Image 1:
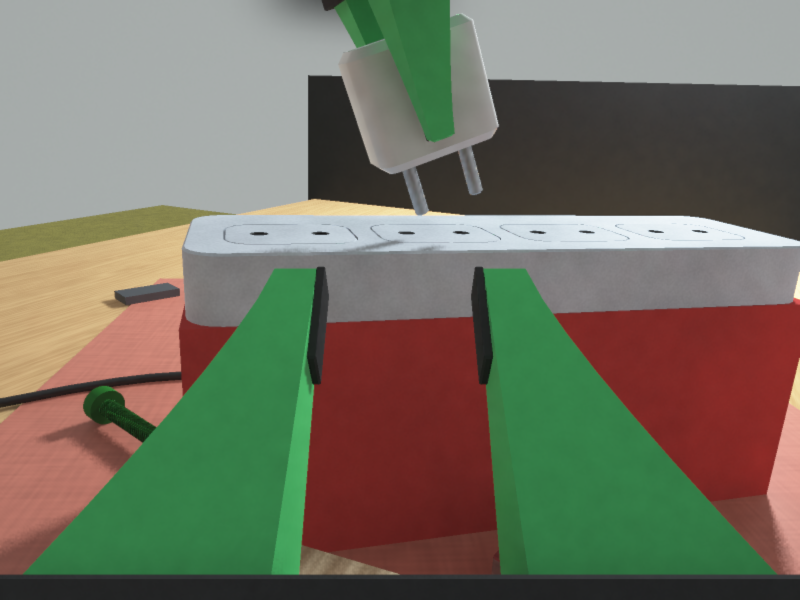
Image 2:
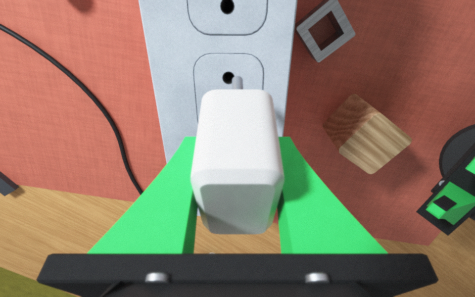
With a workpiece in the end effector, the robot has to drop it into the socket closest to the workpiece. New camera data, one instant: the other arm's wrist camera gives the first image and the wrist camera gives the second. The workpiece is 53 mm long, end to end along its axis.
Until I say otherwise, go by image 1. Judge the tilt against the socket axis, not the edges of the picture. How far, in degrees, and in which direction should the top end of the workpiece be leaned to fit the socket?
19° to the right
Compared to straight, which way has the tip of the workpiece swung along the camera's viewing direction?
Away from the camera
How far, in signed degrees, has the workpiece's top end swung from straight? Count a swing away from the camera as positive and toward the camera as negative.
-9°
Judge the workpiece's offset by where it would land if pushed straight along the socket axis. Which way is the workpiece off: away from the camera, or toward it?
toward
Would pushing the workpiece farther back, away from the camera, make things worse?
No
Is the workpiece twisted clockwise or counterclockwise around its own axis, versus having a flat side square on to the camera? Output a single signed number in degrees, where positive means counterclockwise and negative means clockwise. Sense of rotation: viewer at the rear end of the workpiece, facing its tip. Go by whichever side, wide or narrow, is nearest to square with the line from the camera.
15
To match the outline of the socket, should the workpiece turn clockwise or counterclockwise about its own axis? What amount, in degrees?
0°
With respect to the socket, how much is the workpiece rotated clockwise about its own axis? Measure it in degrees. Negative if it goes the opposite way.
0
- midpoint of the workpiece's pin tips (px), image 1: (449, 203)
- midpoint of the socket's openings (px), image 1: (434, 232)
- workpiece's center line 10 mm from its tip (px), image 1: (441, 173)
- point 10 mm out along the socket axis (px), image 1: (435, 202)
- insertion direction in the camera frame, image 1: [-0.04, 0.96, 0.29]
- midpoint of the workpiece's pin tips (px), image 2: (237, 98)
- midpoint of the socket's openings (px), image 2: (228, 98)
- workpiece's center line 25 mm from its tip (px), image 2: (237, 142)
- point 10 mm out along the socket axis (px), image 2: (227, 105)
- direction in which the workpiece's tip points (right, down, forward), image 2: [0.00, -0.77, 0.64]
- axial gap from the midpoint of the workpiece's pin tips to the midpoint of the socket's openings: 10.5 mm
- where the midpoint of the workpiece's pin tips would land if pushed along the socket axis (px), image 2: (238, 91)
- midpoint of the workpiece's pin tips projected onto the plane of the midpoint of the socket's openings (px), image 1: (447, 235)
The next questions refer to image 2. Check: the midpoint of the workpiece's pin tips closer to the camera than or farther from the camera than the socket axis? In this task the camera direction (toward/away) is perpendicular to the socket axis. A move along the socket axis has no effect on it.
closer
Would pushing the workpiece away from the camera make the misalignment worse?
No
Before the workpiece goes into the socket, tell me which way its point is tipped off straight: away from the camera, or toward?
Toward
